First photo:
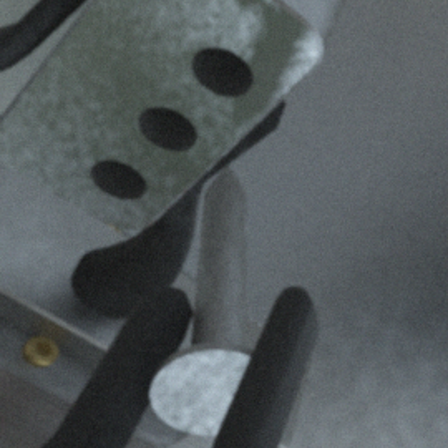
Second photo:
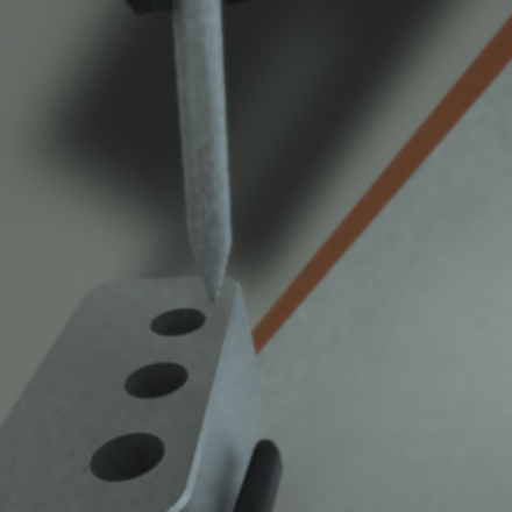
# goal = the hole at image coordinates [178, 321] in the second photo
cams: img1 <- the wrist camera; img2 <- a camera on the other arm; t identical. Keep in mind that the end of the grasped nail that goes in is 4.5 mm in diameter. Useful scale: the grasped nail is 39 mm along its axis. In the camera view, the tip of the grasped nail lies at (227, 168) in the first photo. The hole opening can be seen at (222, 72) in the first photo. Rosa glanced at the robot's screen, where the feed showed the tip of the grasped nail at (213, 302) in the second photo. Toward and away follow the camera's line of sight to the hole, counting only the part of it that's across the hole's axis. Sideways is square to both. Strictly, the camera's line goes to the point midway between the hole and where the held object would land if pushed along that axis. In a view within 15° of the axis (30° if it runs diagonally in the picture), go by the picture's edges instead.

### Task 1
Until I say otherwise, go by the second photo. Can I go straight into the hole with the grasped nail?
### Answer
Not yet. Swing the grasped nail's rear end 10.5 deg left and 16.7 deg toward the camera, pivoting on its leading end. Move the grasped nail 4.6 mm left and 8.2 mm away from the camera. Then slide it straight in.
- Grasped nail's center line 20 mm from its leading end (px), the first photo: (222, 265)
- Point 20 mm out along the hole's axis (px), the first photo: (161, 185)
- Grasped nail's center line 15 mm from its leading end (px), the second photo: (205, 161)
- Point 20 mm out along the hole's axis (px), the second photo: (131, 160)
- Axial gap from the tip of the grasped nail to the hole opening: 6.1 mm
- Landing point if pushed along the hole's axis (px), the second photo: (224, 347)
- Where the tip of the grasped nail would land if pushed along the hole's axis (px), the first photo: (242, 136)

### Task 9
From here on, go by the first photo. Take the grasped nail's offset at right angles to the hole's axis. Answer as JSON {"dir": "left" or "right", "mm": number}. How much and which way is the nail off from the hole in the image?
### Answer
{"dir": "right", "mm": 5.1}

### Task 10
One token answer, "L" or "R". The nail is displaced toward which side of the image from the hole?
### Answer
R

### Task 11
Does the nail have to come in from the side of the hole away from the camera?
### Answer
Yes

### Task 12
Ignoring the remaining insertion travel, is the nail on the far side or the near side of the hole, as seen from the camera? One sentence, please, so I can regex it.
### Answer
It is on the far side.

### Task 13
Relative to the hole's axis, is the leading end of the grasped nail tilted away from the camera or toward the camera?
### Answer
Away

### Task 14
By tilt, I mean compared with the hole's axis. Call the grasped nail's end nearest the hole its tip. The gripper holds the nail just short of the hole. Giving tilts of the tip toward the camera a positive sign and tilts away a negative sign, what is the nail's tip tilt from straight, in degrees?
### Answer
-17.4°
